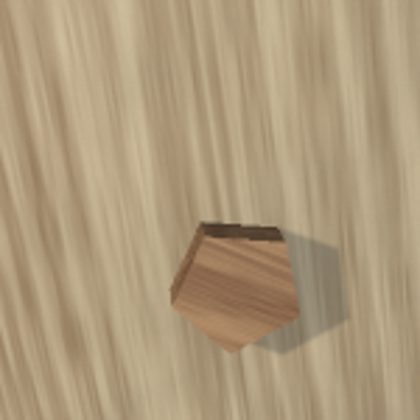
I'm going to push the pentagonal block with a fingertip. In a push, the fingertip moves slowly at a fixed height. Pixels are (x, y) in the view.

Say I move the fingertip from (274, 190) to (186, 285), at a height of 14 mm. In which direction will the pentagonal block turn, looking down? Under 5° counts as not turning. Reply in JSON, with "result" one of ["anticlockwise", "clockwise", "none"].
{"result": "anticlockwise"}
